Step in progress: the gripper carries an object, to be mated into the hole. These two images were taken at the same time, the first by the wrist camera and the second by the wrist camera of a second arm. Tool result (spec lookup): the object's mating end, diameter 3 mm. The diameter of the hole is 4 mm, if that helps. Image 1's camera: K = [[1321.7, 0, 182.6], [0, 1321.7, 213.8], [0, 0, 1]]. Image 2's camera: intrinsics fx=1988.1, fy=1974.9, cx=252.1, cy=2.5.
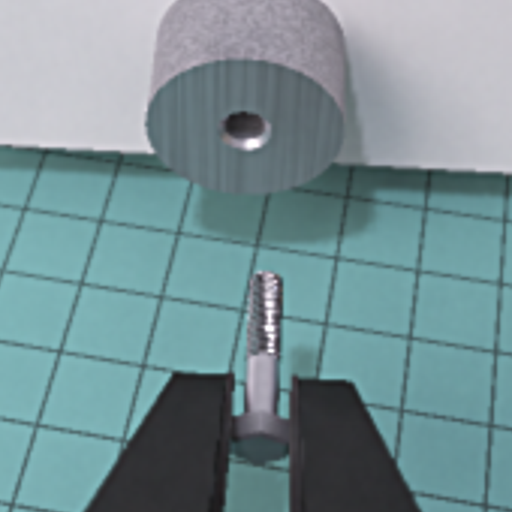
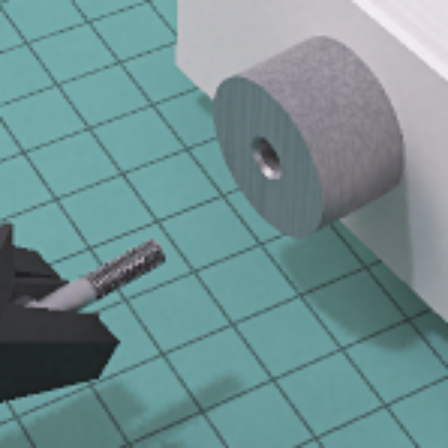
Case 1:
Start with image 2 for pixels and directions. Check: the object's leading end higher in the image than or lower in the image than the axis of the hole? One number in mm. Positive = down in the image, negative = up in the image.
+3.3
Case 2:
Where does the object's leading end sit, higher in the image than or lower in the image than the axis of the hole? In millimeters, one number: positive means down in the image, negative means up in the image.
+3.3
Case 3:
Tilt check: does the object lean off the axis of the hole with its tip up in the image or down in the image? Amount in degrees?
Up, 1.0°
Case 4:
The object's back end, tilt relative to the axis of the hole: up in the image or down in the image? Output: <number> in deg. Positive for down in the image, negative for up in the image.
+1.0
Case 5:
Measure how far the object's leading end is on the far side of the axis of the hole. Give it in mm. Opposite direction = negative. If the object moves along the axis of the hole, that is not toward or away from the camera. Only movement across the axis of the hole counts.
-0.3
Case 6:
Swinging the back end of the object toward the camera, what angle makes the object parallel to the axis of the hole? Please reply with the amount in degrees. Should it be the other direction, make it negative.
+0.7
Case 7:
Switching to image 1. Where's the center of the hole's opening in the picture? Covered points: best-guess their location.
[244, 130]
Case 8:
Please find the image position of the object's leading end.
[266, 280]
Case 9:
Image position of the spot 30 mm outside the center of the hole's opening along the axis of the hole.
[225, 406]
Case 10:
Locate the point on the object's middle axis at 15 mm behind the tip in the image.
[260, 432]
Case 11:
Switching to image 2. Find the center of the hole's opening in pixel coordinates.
[266, 157]
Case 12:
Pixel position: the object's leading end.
[157, 251]
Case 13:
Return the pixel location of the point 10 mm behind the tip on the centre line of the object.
[75, 296]
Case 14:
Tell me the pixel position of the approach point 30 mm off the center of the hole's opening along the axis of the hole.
[24, 284]
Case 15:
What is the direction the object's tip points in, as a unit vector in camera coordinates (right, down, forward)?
[0.79, -0.40, 0.47]
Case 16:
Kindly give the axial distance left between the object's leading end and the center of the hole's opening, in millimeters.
16.0 mm
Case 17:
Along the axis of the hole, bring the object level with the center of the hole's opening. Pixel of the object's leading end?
[282, 184]
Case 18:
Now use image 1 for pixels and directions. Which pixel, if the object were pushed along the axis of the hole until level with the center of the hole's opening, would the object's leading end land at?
[273, 144]
